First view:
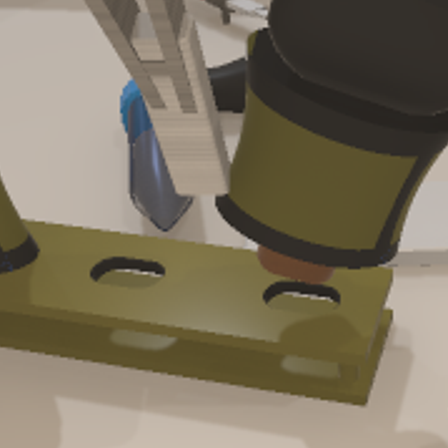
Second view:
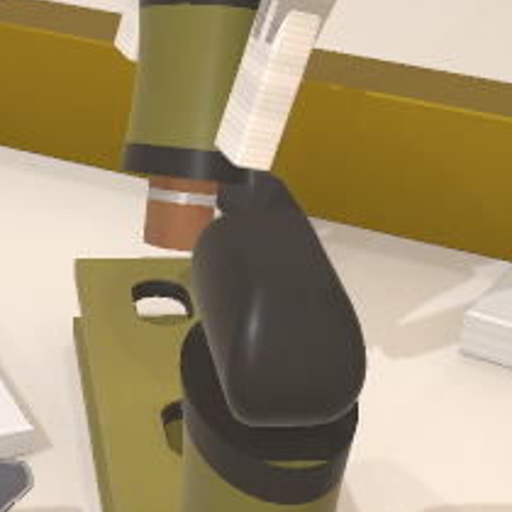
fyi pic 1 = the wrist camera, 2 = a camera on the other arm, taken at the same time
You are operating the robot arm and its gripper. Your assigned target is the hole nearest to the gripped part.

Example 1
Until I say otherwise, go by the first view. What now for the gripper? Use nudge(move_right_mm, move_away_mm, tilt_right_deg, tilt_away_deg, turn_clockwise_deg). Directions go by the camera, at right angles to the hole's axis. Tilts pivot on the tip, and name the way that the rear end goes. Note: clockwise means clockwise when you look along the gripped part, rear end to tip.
nudge(0.7, 1.9, -17, 14, 11)
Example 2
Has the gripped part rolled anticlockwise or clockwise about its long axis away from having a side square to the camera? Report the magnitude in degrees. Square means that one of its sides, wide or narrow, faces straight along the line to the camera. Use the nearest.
8° anticlockwise
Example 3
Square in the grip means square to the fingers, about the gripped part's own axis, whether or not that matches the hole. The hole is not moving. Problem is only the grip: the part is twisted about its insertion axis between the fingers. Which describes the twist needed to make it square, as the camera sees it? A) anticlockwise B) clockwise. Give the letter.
A
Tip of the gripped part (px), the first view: [295, 263]
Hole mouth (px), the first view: [301, 297]
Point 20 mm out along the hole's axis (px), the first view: [294, 227]
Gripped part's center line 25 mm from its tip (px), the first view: [323, 184]
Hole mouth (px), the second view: [162, 301]
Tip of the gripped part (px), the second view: [175, 247]
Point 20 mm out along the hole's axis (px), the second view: [167, 207]
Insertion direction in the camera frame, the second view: [-0.02, 0.87, 0.49]
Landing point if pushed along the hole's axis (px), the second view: [172, 301]
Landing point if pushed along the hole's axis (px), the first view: [299, 302]
